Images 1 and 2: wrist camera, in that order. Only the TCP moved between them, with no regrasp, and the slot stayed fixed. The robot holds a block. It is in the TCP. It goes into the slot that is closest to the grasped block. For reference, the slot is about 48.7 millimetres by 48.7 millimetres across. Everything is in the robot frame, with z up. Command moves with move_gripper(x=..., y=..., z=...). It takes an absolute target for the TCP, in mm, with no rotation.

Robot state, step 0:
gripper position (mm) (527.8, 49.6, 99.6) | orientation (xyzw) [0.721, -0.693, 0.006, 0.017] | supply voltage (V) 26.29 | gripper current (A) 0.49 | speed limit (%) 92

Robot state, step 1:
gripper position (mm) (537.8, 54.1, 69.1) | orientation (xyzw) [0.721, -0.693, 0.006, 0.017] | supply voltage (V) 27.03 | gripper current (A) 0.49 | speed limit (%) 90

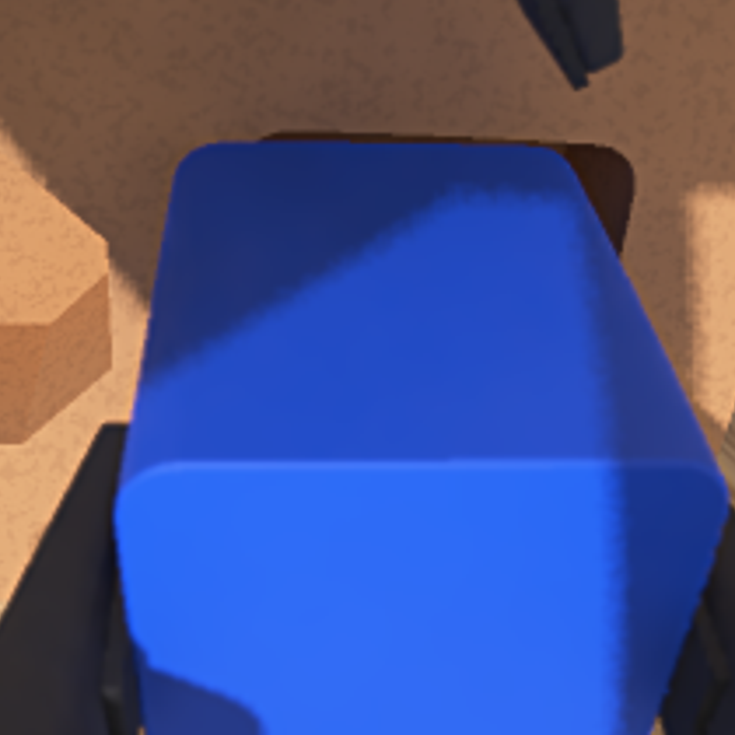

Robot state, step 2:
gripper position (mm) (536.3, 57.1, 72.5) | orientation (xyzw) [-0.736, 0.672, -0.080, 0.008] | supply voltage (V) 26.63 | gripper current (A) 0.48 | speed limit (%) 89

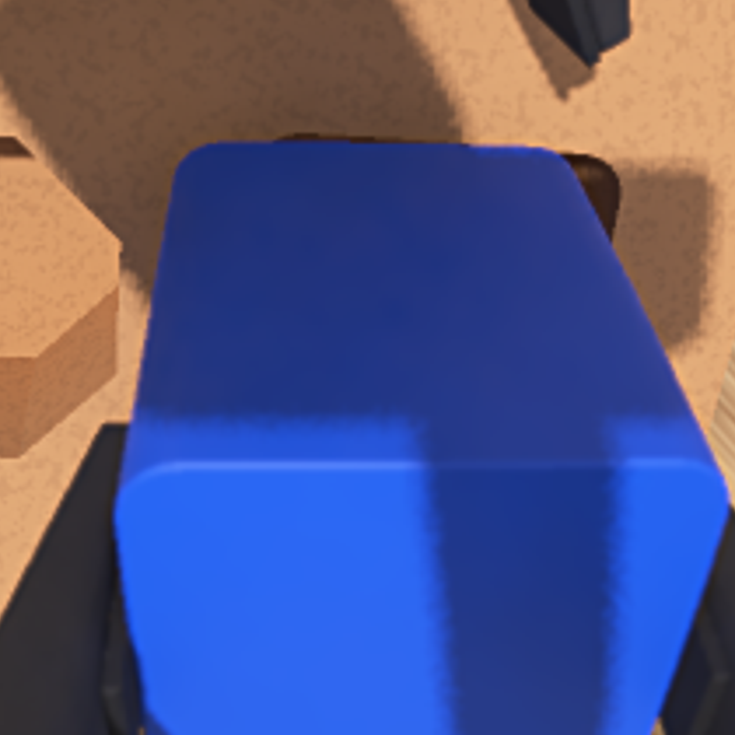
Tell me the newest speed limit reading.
89%
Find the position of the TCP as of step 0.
(527.8, 49.6, 99.6)
